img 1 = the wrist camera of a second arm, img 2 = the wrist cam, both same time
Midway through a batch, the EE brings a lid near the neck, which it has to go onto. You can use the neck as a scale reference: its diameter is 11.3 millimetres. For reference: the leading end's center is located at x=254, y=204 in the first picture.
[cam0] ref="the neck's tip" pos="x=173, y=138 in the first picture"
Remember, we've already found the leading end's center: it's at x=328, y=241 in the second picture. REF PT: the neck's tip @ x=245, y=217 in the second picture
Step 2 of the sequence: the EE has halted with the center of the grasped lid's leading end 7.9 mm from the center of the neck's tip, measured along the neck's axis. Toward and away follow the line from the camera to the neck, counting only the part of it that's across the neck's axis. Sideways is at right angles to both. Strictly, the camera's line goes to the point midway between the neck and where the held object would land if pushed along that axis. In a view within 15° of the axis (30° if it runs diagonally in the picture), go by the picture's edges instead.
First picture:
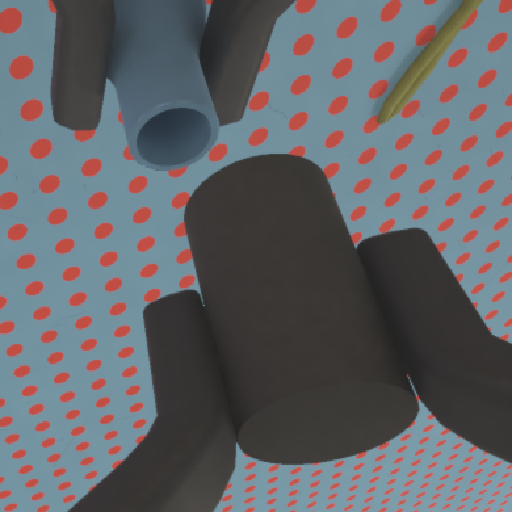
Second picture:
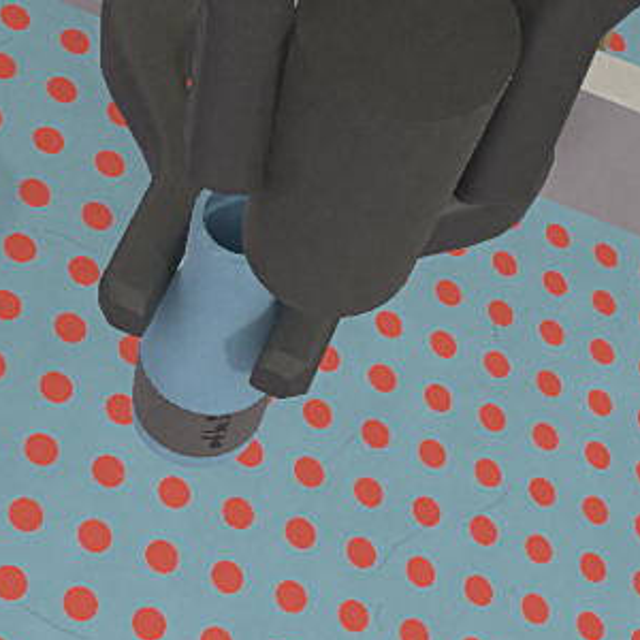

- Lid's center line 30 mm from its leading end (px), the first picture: x=323, y=420
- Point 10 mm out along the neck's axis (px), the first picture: x=189, y=194
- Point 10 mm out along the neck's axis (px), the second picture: x=260, y=160
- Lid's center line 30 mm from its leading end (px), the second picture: x=406, y=32
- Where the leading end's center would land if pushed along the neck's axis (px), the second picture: x=312, y=282
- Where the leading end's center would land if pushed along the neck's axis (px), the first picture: x=239, y=161

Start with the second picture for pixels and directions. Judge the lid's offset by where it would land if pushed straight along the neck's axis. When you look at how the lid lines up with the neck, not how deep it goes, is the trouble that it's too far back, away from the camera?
No

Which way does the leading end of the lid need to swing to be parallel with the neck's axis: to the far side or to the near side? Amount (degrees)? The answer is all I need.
Near side, 1°

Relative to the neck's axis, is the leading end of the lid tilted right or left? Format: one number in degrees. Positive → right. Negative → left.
0
